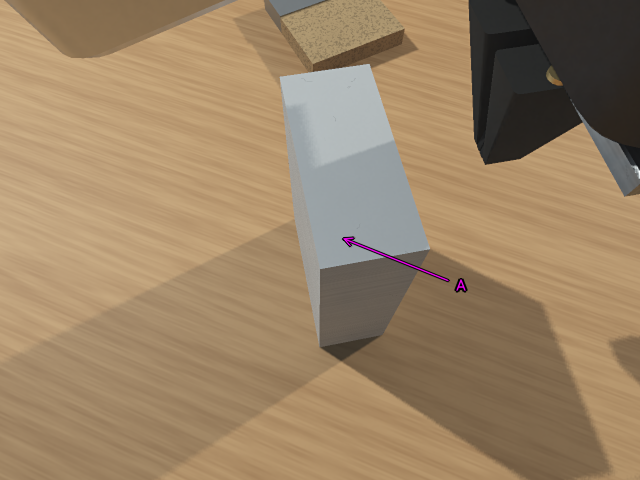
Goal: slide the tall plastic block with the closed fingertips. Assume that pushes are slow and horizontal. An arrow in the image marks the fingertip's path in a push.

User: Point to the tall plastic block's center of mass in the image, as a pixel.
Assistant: (340, 229)
